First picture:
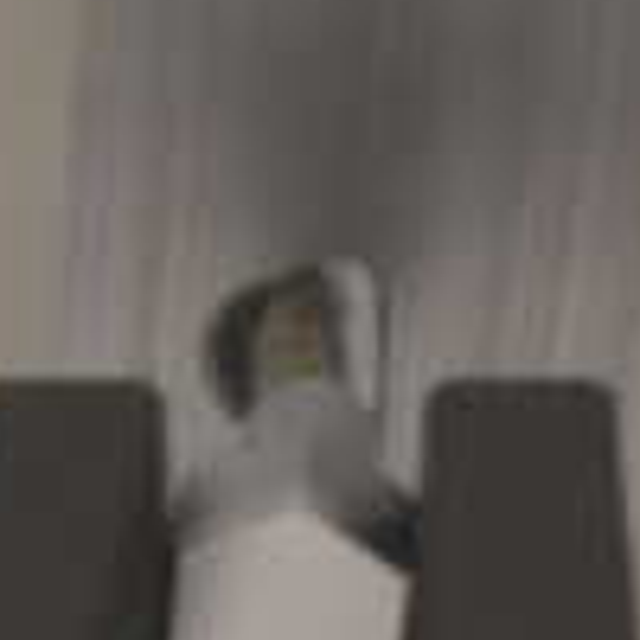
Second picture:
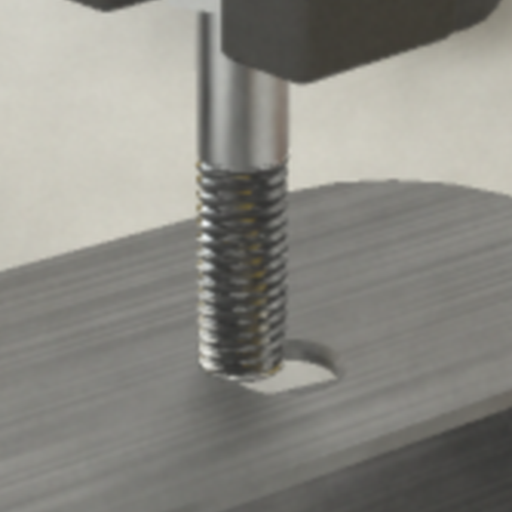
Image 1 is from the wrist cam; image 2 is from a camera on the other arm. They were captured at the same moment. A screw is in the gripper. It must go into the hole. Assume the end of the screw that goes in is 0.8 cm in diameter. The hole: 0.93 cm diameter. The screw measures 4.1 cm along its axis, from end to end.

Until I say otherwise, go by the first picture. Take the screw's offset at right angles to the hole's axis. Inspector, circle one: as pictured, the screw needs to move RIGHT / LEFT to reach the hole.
Left
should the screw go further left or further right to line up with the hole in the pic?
further left
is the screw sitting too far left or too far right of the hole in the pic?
too far right
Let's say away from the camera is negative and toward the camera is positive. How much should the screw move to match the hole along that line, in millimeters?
-3.3 mm
